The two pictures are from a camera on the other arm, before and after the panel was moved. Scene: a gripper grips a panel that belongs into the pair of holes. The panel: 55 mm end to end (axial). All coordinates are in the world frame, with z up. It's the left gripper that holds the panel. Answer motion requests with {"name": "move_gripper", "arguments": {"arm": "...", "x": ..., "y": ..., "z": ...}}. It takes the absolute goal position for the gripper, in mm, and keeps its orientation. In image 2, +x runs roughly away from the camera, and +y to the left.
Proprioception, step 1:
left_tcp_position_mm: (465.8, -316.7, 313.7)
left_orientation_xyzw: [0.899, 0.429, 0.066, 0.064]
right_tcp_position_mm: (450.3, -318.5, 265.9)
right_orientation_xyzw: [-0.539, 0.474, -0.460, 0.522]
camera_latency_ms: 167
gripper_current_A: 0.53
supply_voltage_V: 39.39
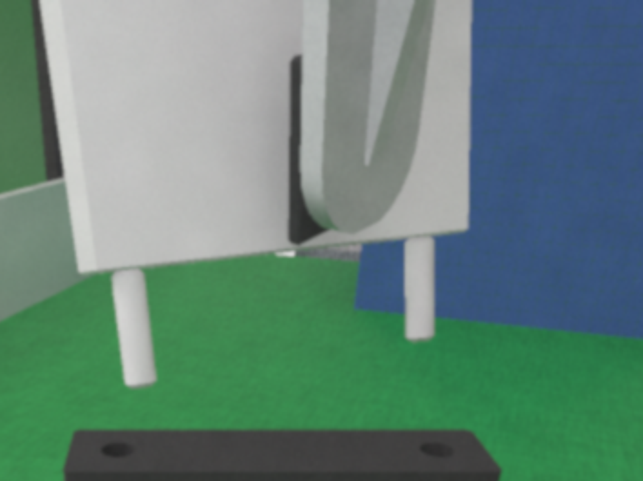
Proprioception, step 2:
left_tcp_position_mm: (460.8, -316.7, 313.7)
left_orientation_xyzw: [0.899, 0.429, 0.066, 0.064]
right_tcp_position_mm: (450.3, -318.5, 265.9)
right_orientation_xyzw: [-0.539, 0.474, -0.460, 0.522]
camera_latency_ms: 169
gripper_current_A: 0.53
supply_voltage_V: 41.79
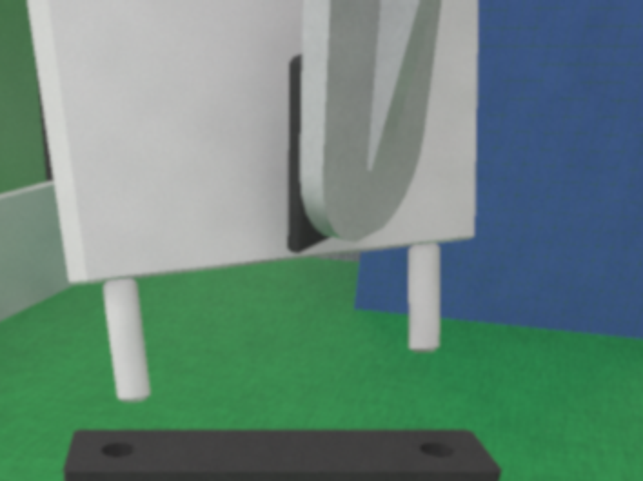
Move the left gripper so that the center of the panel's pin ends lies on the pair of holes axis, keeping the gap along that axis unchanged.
{"name": "move_gripper", "arguments": {"arm": "left", "x": 458.2, "y": -315.8, "z": 313.7}}
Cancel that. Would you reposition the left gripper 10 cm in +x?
{"name": "move_gripper", "arguments": {"arm": "left", "x": 560.8, "y": -316.7, "z": 313.7}}
